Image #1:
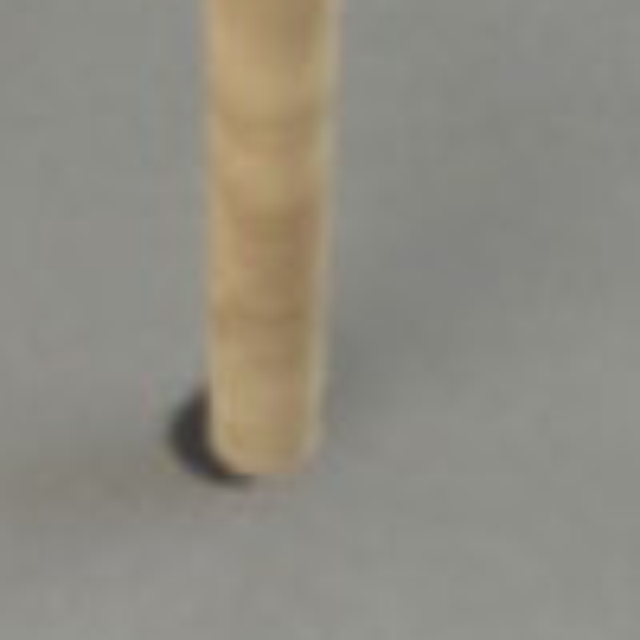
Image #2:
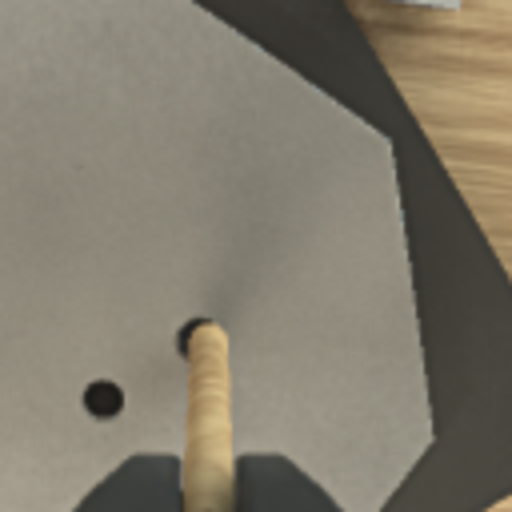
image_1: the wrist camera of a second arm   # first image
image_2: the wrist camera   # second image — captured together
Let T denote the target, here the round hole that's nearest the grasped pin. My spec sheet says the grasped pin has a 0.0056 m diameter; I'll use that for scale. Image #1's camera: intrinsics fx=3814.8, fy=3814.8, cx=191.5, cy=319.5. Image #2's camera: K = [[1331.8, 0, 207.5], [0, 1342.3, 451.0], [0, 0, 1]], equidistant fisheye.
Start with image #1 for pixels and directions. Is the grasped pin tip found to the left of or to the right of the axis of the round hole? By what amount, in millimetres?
right, 1.6 mm

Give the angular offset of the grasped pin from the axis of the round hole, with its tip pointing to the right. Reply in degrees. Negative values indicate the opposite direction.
1

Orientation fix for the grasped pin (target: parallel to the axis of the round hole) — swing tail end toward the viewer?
no

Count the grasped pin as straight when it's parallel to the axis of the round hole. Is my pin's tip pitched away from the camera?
Yes.
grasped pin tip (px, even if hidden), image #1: [264, 432]
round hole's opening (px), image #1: [233, 425]
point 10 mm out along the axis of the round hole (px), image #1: [238, 319]
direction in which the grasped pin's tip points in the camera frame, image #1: [0.01, 0.50, 0.87]
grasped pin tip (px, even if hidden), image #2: [209, 340]
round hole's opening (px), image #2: [198, 340]
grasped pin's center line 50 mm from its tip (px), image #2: [208, 467]
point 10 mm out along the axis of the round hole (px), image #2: [197, 356]
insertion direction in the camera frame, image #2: [0.00, -0.31, 0.95]
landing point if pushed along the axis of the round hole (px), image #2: [209, 340]
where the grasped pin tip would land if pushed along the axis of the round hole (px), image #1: [264, 435]

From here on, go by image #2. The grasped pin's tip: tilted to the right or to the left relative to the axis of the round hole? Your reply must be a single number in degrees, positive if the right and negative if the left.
0
